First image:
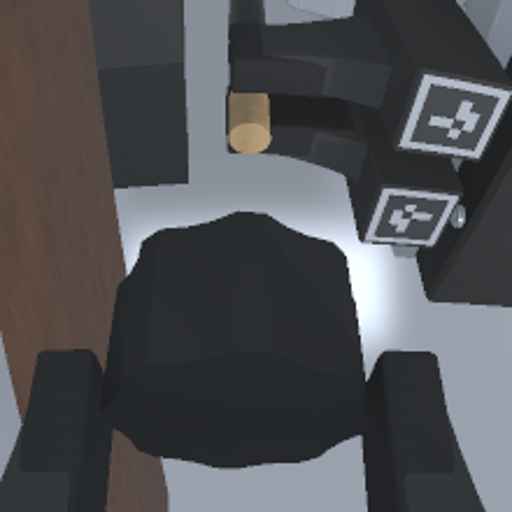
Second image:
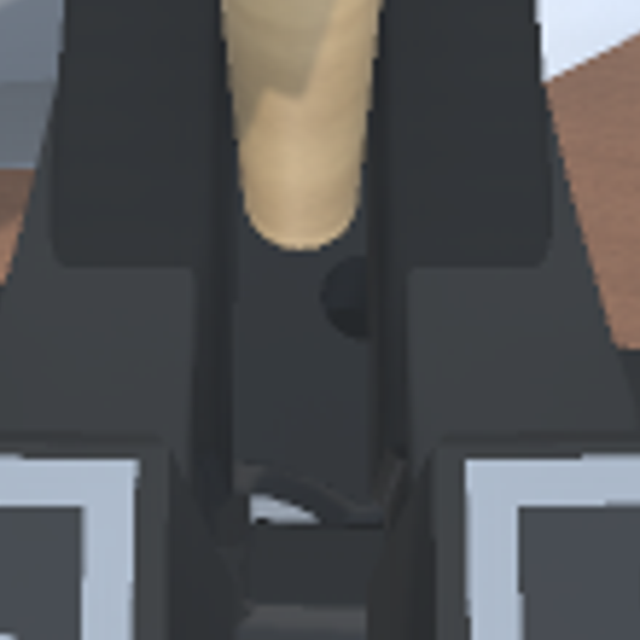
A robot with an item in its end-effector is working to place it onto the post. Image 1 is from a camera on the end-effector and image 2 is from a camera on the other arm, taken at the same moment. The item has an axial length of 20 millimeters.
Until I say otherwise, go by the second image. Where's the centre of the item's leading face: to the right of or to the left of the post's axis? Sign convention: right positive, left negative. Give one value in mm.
5.2
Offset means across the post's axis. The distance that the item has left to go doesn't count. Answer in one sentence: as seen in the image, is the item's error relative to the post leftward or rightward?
Its error is rightward.
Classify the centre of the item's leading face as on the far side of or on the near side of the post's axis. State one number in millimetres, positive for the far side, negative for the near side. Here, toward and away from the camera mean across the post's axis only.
2.2
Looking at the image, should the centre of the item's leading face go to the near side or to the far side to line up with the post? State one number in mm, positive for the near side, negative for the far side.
2.2
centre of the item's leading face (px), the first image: (237, 296)
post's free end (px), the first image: (249, 138)
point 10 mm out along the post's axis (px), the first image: (250, 177)
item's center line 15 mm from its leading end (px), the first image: (237, 386)
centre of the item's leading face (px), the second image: (365, 297)
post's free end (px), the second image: (300, 194)
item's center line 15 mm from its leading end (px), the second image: (348, 339)
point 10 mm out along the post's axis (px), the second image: (300, 243)
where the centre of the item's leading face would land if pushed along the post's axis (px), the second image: (386, 167)
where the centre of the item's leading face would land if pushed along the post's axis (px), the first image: (237, 161)
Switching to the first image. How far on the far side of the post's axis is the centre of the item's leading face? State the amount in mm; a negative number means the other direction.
5.3
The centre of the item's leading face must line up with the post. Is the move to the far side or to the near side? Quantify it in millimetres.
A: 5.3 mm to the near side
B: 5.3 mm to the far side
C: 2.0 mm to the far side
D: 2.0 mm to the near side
A
